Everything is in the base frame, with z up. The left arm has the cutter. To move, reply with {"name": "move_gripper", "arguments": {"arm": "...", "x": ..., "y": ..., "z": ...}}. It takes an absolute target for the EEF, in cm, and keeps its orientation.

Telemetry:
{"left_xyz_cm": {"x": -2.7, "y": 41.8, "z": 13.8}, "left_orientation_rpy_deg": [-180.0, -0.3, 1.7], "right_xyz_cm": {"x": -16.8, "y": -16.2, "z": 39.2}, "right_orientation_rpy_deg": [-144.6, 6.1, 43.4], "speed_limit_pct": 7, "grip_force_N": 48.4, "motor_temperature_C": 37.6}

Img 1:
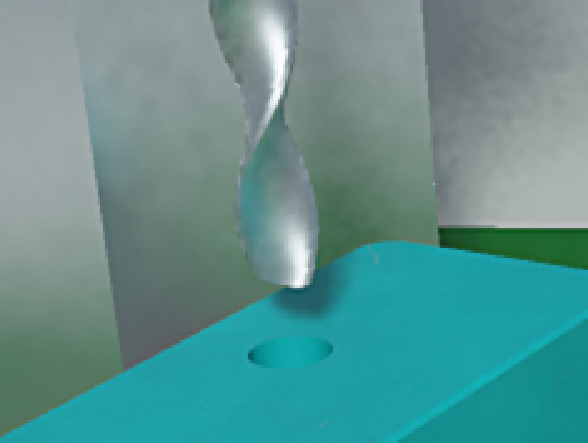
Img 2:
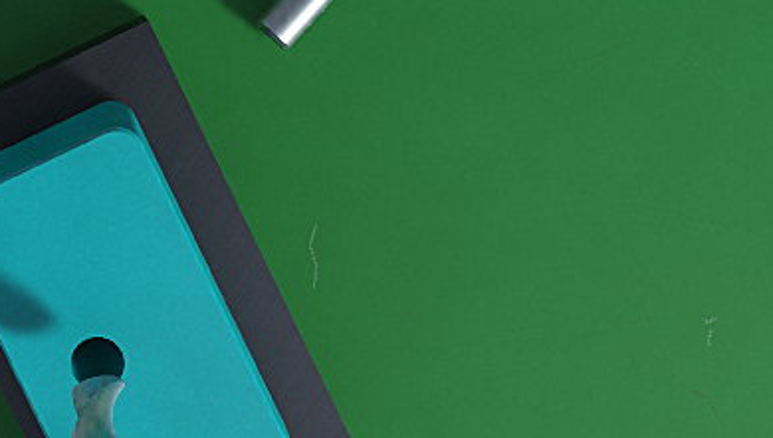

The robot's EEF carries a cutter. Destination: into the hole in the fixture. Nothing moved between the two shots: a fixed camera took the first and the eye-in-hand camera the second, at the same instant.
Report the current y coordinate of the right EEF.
-16.2
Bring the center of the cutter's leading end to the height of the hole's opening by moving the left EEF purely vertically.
{"name": "move_gripper", "arguments": {"arm": "left", "x": -2.7, "y": 41.8, "z": 12.7}}
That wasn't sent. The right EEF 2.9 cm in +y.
{"name": "move_gripper", "arguments": {"arm": "right", "x": -16.8, "y": -13.3, "z": 39.2}}
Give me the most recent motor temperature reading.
37.6 C
